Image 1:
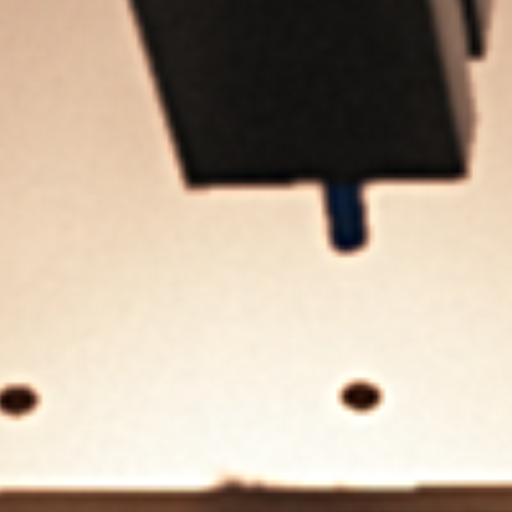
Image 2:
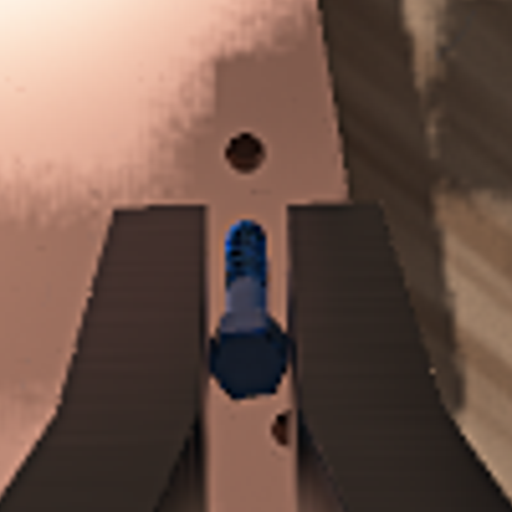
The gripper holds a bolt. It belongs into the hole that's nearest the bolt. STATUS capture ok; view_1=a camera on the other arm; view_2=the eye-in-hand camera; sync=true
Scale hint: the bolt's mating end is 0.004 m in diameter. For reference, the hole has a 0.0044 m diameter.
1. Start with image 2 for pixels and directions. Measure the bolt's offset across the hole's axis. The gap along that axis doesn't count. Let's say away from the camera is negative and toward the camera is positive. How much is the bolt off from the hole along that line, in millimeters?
-1.5 mm
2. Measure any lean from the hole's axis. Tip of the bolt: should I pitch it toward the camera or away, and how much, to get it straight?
Away, 6°
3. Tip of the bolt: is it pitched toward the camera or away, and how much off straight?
Toward, 6°
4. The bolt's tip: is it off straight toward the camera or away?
Toward, by 6°.
